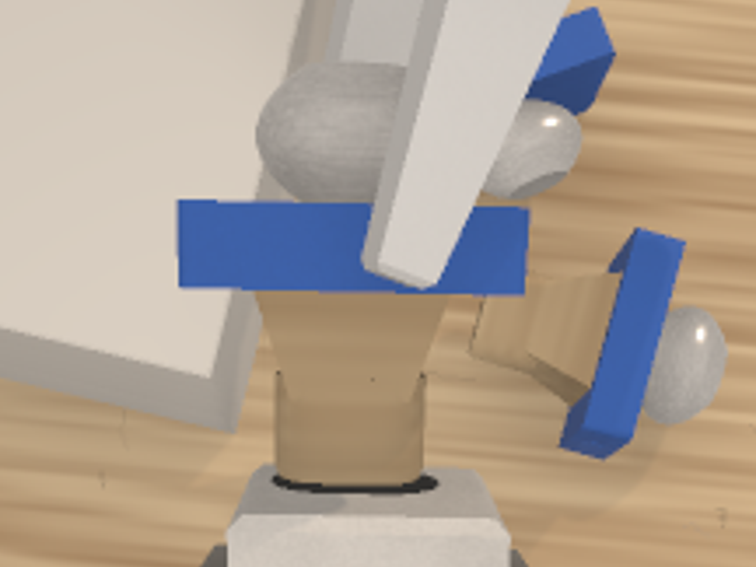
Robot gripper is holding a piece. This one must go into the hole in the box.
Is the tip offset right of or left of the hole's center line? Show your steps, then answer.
Tip at (348, 474), hole at (355, 480)
Gap along the axis ≈ 1.0 mm
Pushed straight in, it lands at (348, 481)
Its miss has a component of 6.5 px left
Scale that way ≈ 6.83 px/mm
Offset = 6.5 / 6.83 = 1.0 mm
Answer: left
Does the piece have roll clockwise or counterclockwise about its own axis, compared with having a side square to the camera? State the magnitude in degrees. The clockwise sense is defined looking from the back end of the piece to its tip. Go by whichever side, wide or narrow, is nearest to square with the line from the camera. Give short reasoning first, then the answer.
Across its tip, its midline runs from (280, 473) to (417, 476)
Square to the camera, that would run from (280, 473) to (417, 476)
So it's rolled about 0°
Answer: 0°
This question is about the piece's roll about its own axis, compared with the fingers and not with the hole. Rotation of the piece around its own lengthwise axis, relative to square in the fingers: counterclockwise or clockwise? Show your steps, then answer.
Across its tip, its midline runs from (280, 473) to (417, 476)
Square in the fingers, that would run from (282, 478) to (412, 471)
So it's rolled about 19° clockwise
Answer: clockwise
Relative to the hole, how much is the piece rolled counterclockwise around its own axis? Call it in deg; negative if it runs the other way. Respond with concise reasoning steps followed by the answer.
Across its tip, its midline runs from (280, 473) to (417, 476)
Matched to the hole, that would run from (280, 473) to (417, 476)
So it's rolled about 0°
Answer: 0
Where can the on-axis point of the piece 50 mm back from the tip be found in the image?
(355, 99)
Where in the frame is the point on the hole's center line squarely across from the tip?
(355, 473)
